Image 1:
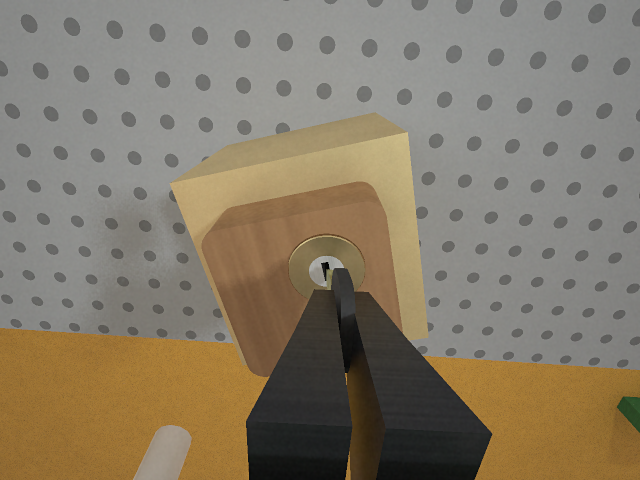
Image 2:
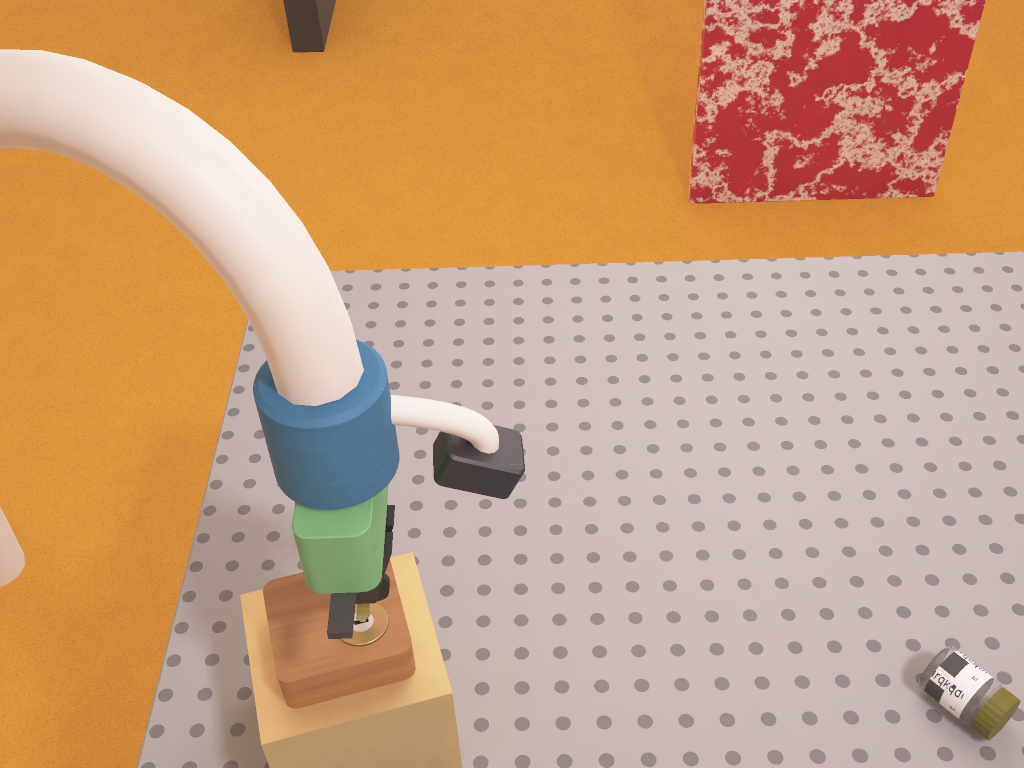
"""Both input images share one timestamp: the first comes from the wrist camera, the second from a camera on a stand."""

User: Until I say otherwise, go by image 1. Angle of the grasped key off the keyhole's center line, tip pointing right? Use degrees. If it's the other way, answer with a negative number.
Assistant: -4
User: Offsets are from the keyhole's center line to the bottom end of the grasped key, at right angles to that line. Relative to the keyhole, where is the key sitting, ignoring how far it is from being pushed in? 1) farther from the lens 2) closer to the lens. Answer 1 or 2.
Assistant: 2
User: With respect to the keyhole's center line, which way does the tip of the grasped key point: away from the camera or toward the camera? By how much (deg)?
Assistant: 9 degrees away
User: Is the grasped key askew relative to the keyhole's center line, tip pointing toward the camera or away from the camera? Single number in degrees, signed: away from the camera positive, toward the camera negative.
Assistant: 9
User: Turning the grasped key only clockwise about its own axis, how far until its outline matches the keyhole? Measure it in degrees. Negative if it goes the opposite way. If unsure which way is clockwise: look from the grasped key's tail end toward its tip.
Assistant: -15
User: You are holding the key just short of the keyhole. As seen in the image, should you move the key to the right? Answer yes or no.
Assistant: No
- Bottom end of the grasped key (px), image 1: [329, 272]
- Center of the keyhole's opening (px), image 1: [326, 271]
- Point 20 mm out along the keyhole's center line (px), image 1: [327, 301]
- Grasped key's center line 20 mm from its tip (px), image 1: [335, 294]
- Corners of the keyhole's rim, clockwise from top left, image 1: [320, 263], [328, 261], [332, 279], [325, 280]
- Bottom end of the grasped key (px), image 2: [363, 620]
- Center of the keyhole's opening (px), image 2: [361, 621]
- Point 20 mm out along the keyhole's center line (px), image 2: [356, 600]
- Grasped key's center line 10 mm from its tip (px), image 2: [363, 610]
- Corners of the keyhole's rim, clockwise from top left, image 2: [353, 621], [368, 617], [369, 621], [354, 625]
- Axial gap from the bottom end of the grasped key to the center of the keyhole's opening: 2.9 mm
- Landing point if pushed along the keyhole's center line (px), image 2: [363, 622]
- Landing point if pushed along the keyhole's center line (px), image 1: [329, 268]
